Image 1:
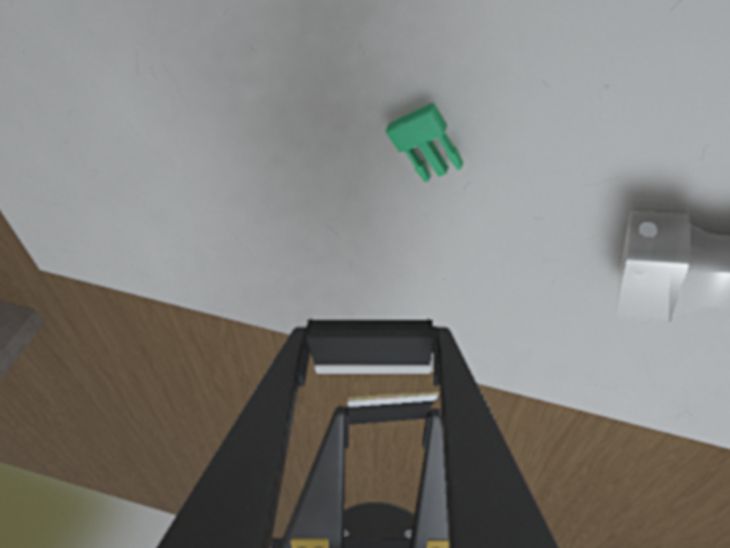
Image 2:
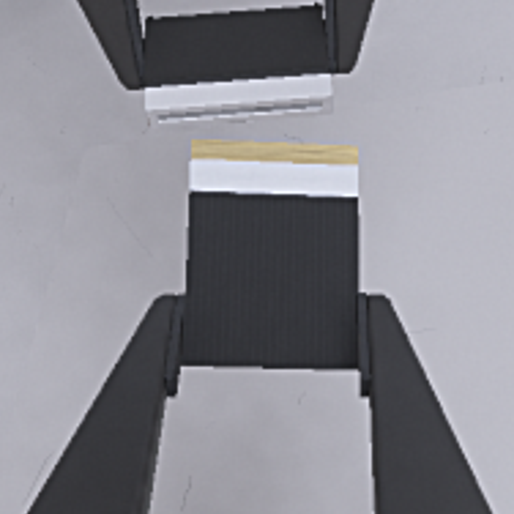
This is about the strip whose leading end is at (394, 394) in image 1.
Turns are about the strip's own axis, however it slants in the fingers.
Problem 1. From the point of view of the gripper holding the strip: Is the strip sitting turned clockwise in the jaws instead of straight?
Yes

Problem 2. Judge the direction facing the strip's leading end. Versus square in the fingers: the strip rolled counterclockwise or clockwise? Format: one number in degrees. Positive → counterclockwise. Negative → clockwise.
+6
